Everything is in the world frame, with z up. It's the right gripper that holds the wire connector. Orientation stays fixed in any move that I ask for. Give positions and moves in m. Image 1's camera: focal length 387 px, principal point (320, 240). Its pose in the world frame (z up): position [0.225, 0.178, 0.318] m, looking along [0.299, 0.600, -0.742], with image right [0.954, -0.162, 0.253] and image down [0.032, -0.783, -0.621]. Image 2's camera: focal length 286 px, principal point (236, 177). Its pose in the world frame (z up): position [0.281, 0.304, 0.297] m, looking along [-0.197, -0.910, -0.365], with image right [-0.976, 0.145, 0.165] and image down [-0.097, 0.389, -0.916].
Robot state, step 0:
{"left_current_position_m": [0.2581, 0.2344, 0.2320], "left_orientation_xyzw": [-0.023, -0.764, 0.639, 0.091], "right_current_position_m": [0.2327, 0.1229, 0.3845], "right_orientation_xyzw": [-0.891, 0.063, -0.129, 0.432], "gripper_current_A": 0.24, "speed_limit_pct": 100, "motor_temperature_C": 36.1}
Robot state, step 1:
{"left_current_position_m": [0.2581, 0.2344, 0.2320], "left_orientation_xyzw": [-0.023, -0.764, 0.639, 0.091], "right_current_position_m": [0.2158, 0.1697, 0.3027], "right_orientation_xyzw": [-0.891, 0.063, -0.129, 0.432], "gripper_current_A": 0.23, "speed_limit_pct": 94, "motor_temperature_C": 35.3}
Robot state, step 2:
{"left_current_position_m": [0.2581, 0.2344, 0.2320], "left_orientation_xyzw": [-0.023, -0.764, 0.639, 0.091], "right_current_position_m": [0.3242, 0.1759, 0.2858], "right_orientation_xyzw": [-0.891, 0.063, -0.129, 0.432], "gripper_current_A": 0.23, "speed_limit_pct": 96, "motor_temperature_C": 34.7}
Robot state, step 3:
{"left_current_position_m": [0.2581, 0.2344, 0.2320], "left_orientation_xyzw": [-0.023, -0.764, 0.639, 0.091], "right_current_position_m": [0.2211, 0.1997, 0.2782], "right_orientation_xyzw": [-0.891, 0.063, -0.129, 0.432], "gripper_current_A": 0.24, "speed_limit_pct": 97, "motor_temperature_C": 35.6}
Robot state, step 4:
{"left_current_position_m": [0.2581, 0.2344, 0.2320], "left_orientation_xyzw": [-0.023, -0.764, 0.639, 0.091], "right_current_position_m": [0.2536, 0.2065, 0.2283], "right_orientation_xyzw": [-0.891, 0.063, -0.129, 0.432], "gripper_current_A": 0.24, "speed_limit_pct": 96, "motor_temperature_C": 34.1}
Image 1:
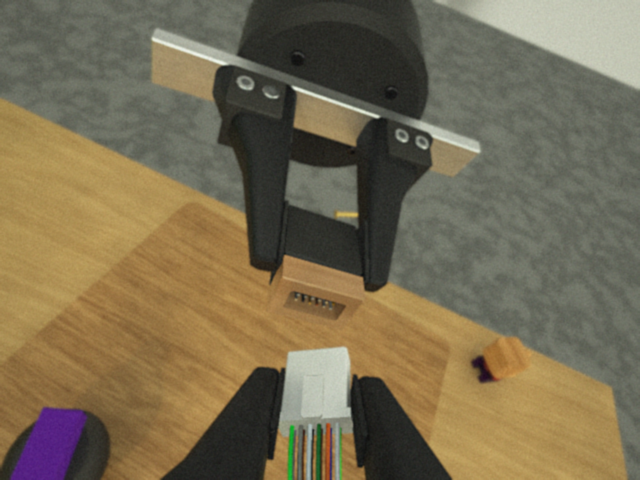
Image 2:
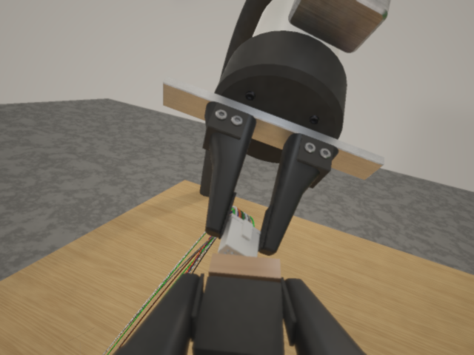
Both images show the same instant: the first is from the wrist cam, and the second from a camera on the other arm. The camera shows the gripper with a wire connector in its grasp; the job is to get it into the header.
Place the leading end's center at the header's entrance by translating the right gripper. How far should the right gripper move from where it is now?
[-0.0004, 0.0119, 0.0045]
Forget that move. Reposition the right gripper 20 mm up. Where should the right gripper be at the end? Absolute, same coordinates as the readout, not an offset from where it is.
[0.2536, 0.2065, 0.2483]
